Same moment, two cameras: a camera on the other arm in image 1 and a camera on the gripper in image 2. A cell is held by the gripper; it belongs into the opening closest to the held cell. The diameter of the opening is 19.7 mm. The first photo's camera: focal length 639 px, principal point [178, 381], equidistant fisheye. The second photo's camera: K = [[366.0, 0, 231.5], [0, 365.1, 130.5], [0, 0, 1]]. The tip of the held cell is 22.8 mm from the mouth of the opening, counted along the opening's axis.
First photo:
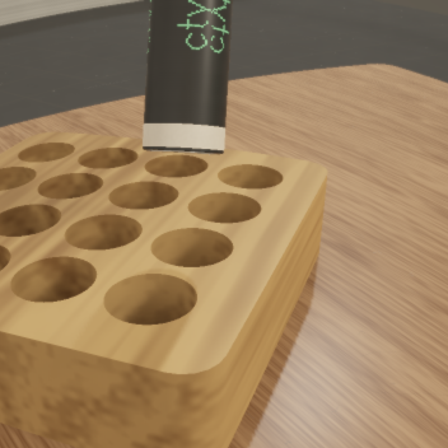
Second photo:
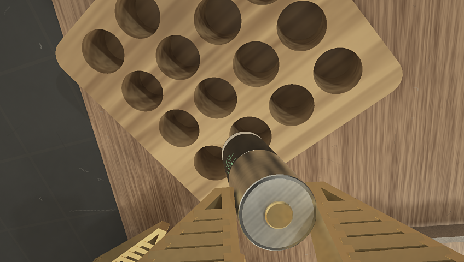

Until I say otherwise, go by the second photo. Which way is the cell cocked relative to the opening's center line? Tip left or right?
left
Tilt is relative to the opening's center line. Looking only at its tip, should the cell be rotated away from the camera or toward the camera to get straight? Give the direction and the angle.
Toward the camera, 19°
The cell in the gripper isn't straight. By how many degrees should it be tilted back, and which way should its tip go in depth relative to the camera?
19°, tip toward the camera
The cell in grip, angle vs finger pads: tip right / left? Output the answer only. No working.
left
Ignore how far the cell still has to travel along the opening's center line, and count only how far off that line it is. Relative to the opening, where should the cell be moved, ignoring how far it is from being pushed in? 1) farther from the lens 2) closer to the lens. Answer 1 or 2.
1
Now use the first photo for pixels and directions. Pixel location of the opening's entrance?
[192, 246]
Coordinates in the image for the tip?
[183, 152]
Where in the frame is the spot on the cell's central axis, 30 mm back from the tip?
[190, 23]
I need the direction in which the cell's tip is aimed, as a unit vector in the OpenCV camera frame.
[-0.05, 0.94, 0.34]
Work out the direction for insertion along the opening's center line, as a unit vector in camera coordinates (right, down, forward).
[0.02, 0.76, 0.65]
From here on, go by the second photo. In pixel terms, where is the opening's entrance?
[250, 136]
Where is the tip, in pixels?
[244, 153]
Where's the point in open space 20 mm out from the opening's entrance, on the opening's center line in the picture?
[245, 157]
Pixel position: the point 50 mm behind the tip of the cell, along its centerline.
[266, 192]
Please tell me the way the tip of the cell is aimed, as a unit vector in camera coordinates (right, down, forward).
[-0.09, -0.15, 0.99]
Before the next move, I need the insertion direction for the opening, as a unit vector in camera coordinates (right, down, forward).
[0.14, -0.43, 0.89]
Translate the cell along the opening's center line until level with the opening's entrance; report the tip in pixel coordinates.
[249, 129]
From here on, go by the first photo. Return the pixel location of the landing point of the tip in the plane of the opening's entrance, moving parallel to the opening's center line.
[184, 241]
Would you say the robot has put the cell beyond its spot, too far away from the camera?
Yes
